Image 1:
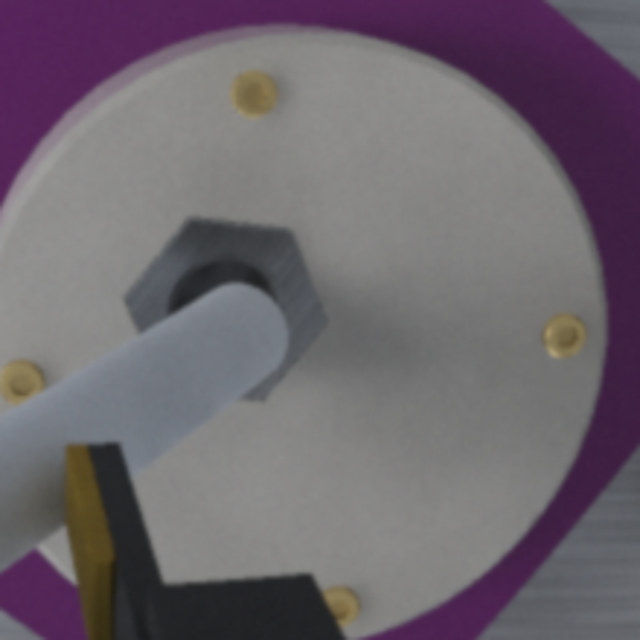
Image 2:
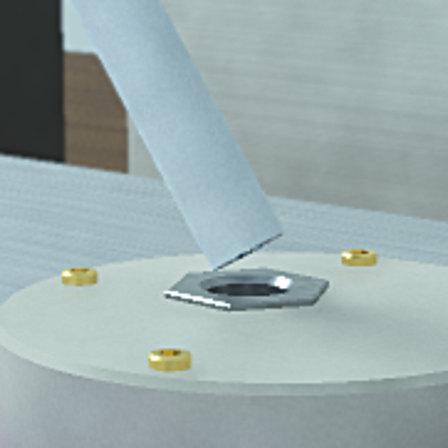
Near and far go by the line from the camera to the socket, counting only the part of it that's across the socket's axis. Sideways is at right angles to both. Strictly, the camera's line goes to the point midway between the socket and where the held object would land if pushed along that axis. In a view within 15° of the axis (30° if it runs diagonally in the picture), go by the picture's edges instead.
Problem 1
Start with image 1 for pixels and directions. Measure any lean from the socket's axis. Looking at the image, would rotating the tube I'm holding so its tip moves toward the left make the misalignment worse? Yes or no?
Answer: No

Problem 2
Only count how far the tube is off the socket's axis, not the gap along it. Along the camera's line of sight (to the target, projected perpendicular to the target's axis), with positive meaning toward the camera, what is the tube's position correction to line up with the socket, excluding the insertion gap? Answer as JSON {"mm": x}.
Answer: {"mm": 1.9}

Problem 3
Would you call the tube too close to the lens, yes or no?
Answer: No

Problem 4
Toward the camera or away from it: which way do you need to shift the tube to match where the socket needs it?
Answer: Toward
